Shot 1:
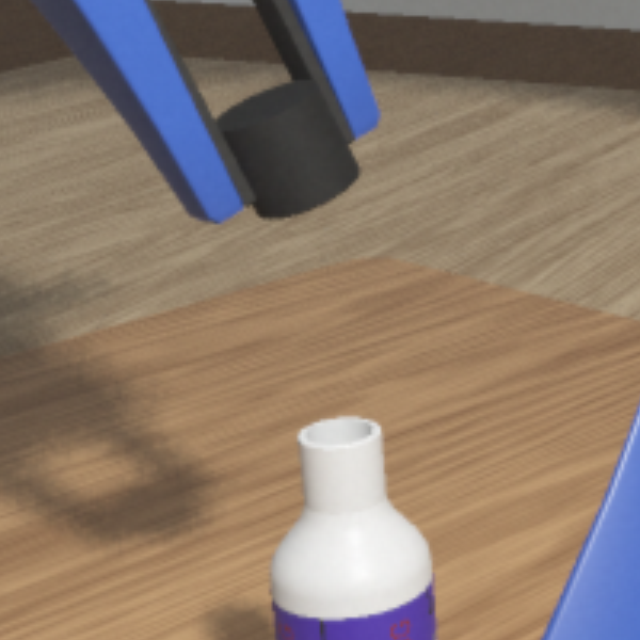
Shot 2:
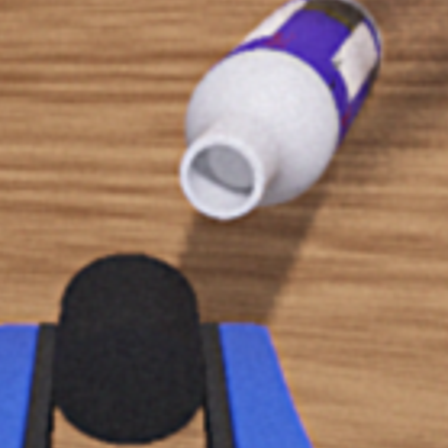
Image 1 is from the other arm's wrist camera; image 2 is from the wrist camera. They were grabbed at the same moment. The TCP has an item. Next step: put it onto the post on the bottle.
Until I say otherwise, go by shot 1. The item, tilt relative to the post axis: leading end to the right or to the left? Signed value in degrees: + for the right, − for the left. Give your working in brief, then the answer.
Leading end at [309, 193]
10 mm back along its center line: [279, 133]
If it were straight, that would be at [303, 127]
The difference has a component of 25.0 px to the left
At about 7.15 px/mm, that's 25.0 / 7.15 = 3.5 mm
Its rear end leans asin(3.5 / 10) = 20° that way, so its leading end points to the right
=> 20
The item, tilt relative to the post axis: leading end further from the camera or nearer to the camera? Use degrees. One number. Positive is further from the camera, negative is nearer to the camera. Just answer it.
4
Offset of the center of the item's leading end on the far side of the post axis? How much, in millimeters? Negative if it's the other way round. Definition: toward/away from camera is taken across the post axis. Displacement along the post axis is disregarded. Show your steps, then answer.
Shot 1: leading end at [309, 193], post at [339, 432]
Shot 2: leading end at [128, 310], post at [221, 178]
Let g be the gap along the axis, d the offset away from shot 1's camera, and s the offset to the right in shot 1
s ≈ -1.2 mm
In shot 1 it looks 35.8 mm out along the axis: 0.93 g + 0.36 d = 35.8
In shot 2 it looks 18.5 mm out along the axis: 0.42 g + 0.91 d + 0.04 s = 18.5
Solving: g = 37.3 mm, d = 3.2 mm
=> 3.2
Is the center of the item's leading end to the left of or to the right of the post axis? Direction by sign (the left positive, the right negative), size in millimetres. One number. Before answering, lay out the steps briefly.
Leading end at [309, 193], post at [339, 432]
Gap along the axis ≈ 37.1 mm
Pushed straight on, it lands at [330, 424]
Its miss has a component of 8.4 px to the left
Scale that way ≈ 6.76 px/mm
Offset = 8.4 / 6.76 = 1.2 mm
=> 1.2
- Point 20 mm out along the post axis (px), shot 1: [328, 308]
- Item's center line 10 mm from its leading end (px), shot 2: [128, 362]
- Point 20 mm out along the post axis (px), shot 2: [179, 229]
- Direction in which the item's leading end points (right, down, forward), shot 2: [0.00, -0.61, 0.80]
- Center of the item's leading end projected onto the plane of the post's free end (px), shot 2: [215, 200]
